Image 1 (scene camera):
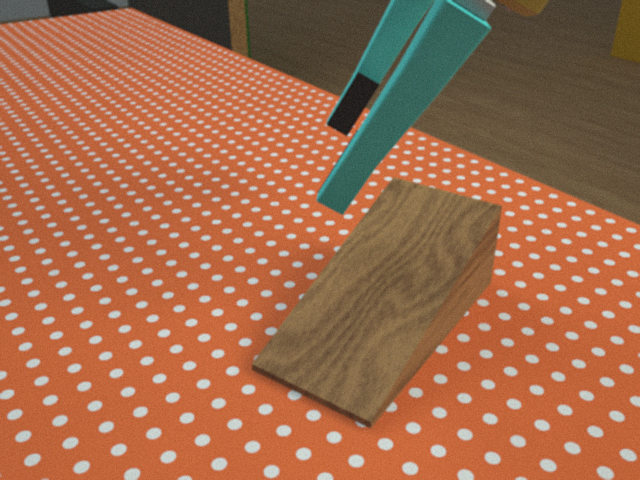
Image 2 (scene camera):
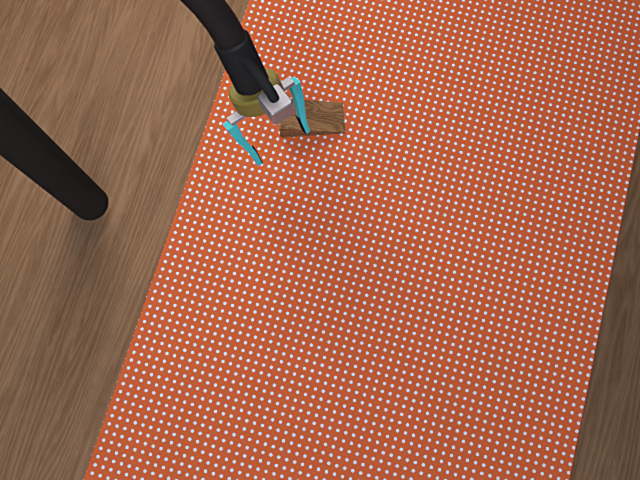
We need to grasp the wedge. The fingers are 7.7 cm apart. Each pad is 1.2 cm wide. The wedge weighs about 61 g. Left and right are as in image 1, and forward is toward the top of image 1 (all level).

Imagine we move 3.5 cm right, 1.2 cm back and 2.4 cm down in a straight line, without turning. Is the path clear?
No.
